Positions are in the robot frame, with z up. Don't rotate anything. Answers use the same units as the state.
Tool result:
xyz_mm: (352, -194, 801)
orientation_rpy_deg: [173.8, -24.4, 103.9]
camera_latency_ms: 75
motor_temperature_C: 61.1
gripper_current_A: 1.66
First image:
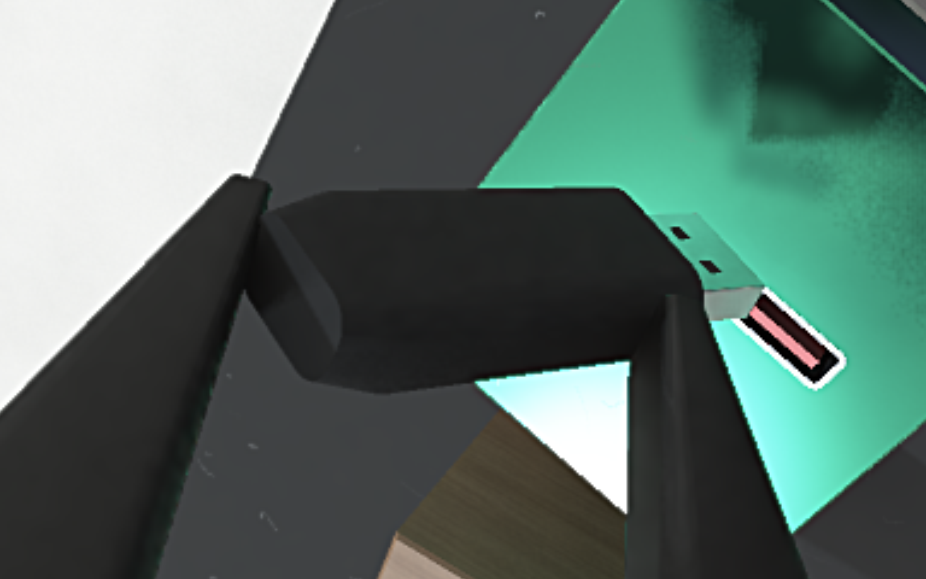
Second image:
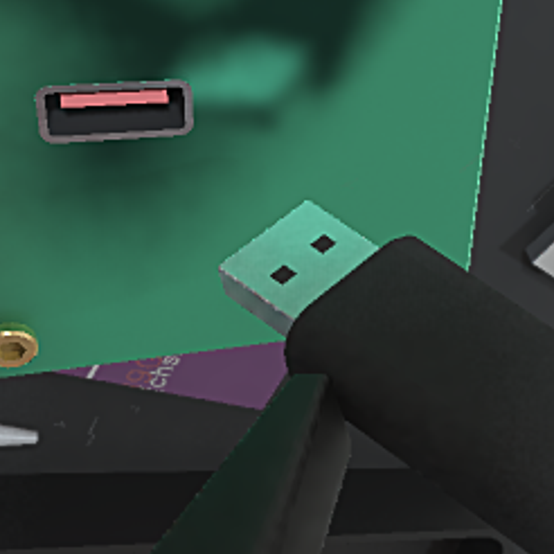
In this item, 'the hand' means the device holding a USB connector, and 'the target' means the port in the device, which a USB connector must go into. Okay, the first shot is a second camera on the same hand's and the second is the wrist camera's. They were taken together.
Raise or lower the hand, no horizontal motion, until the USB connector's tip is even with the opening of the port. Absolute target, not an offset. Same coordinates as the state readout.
(352, -194, 790)
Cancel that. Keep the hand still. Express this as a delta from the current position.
(0, 0, 0)
